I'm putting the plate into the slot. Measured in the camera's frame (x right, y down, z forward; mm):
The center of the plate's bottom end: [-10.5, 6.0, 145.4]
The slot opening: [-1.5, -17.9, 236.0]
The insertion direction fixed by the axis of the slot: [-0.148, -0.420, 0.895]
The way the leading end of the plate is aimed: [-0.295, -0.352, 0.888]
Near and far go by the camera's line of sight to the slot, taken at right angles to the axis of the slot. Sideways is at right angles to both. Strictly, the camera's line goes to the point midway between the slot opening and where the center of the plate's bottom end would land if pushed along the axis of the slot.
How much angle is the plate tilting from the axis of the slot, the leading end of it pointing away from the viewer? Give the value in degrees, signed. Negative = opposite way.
1.0
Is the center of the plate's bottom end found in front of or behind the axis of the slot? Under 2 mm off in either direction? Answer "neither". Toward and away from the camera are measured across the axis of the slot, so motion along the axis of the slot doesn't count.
in front
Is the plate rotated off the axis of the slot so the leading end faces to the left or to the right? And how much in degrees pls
left, 9.3°
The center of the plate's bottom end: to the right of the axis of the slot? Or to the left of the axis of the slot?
left
